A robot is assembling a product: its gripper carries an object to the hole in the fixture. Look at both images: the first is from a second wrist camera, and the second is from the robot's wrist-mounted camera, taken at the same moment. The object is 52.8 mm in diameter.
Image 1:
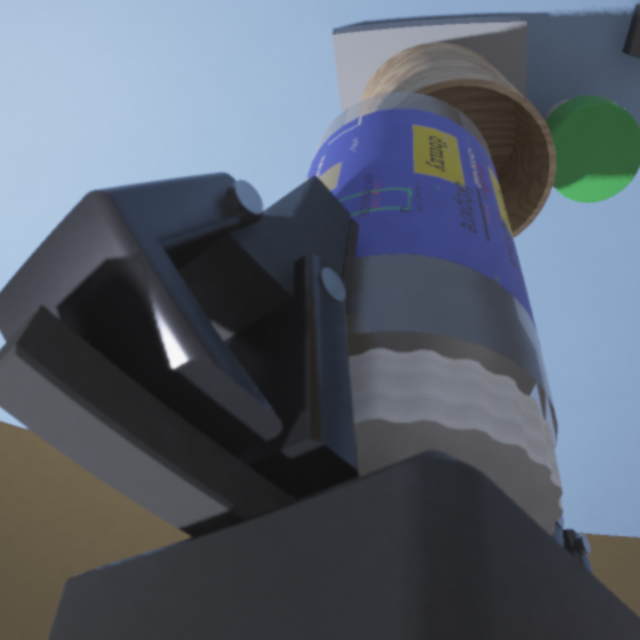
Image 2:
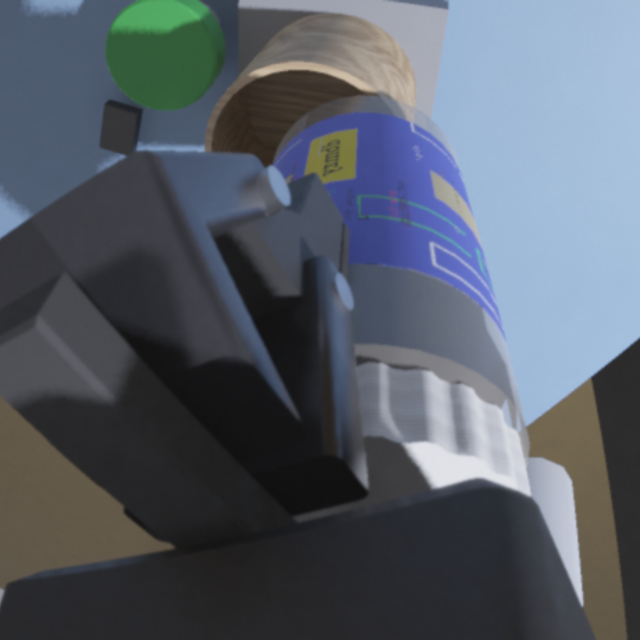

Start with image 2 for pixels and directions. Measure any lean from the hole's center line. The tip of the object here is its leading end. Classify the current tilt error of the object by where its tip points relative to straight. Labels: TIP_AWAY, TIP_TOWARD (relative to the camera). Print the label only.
TIP_AWAY

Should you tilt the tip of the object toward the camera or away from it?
toward

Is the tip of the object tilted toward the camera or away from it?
away

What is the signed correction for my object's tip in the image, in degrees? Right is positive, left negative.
5°

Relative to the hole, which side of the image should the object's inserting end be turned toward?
Right

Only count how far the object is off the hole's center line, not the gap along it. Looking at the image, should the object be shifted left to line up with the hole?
Yes
